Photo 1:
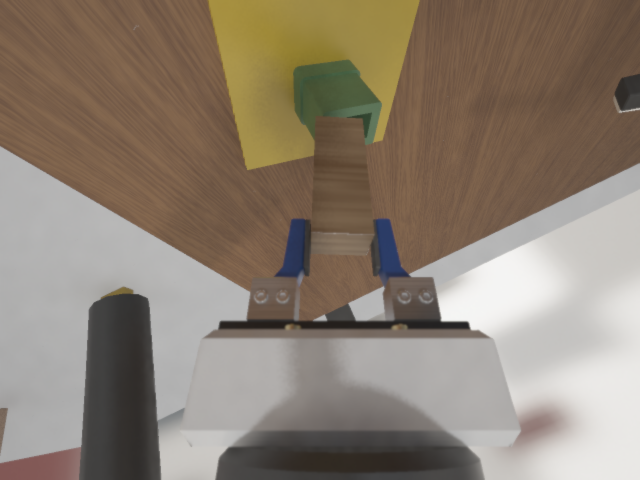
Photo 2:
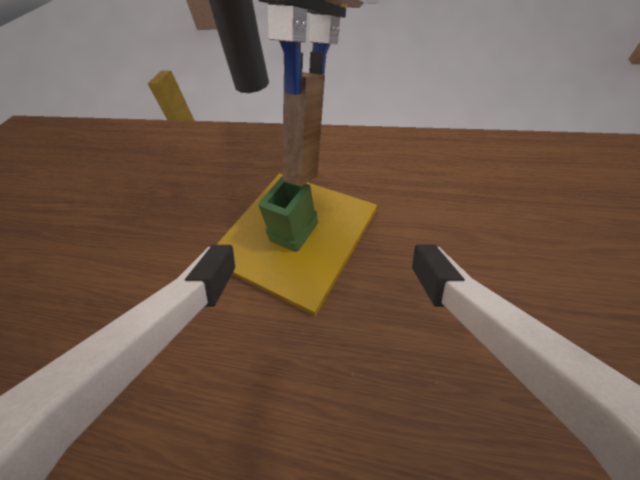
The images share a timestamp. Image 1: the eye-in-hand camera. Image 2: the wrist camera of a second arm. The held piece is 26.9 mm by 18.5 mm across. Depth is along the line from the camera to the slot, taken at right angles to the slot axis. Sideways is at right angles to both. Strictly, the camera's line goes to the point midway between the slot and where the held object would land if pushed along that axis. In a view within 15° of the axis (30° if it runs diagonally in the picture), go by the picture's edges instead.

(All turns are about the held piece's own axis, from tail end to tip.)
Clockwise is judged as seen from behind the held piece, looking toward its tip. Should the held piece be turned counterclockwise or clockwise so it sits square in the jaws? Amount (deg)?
4 deg counterclockwise
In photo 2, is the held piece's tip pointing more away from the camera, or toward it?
Away
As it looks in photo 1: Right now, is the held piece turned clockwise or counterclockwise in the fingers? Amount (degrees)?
4 deg clockwise
